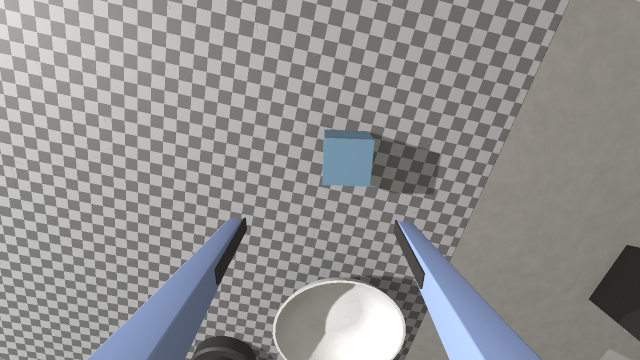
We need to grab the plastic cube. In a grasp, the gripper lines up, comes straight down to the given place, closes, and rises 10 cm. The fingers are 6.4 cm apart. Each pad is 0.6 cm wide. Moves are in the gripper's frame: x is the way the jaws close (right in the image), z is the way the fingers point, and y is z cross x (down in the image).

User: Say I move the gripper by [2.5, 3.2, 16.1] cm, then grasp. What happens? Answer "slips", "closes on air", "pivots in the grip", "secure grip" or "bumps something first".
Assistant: secure grip

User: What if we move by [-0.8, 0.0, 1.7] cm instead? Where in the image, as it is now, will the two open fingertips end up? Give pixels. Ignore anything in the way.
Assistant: [238, 206] and [368, 208]

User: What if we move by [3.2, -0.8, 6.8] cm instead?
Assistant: [321, 163] and [418, 164]
